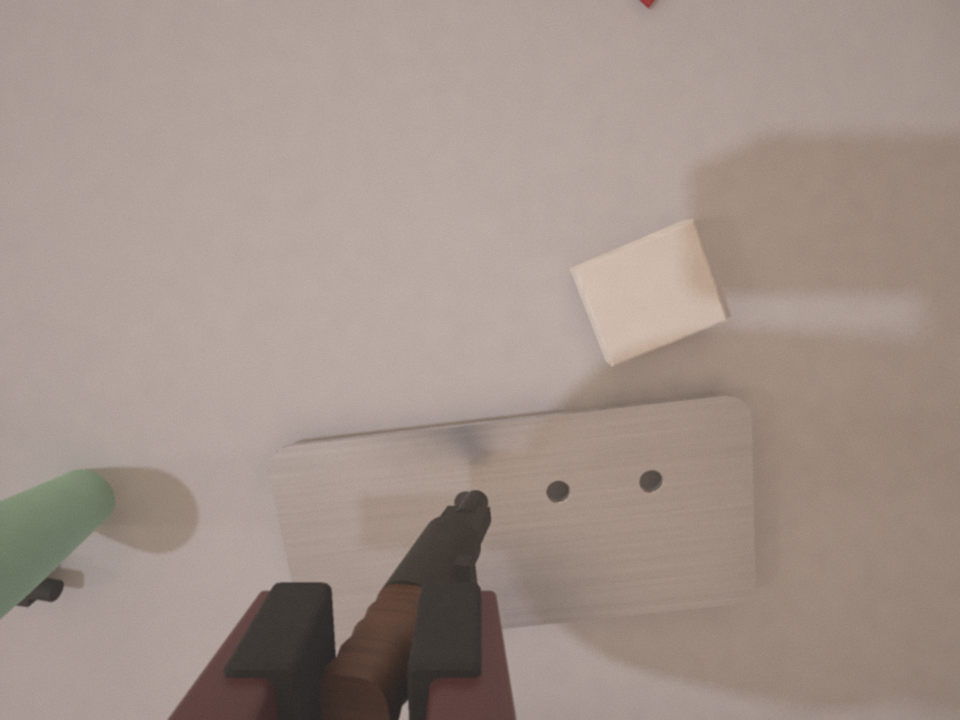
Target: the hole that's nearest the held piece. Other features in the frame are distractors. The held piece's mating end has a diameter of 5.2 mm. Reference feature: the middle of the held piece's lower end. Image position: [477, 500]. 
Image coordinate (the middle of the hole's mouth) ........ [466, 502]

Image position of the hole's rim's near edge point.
[466, 491]

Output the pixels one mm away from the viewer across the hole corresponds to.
3.9

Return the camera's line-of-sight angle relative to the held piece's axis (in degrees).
31°

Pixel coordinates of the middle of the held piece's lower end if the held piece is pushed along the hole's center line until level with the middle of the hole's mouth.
[477, 475]

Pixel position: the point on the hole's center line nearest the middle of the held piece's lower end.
[464, 529]

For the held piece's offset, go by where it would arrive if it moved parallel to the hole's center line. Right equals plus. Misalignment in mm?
2.4 mm

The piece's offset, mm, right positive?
2.4 mm

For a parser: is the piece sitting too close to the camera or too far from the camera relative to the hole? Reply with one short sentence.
It is too close to the camera.

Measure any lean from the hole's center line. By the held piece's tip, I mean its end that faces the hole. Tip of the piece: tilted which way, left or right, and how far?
15° to the right

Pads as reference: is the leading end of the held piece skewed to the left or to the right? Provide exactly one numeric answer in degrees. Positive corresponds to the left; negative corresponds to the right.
-15

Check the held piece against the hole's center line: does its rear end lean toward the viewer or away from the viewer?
Away

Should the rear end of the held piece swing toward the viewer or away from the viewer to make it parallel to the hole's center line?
Toward
